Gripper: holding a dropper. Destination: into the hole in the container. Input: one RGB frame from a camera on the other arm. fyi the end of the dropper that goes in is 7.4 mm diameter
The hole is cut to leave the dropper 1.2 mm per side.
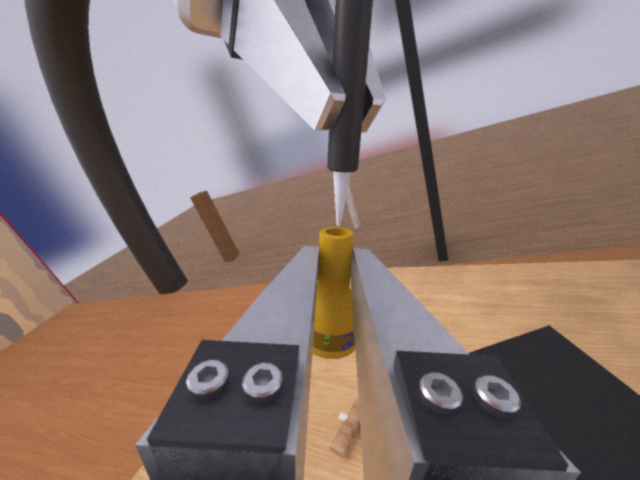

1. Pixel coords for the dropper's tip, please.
[338, 225]
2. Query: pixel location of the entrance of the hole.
[336, 231]
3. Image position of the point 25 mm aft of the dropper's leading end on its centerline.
[342, 166]
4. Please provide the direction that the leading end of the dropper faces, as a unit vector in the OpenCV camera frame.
[-0.04, 0.93, 0.35]
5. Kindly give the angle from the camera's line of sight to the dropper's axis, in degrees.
73 degrees
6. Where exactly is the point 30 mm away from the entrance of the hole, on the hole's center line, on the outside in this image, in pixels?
[341, 156]
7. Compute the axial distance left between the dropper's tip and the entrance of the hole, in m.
0.0007 m
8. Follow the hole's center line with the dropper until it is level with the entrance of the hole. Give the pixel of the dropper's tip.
[338, 227]
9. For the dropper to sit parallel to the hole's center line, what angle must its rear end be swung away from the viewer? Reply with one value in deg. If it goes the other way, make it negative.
0
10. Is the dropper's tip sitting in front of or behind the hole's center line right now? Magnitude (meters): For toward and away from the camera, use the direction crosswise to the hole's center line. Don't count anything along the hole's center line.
behind, 0.0064 m
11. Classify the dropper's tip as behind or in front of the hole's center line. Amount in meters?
behind, 0.0064 m
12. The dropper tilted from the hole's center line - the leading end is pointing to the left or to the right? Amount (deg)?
0 degrees
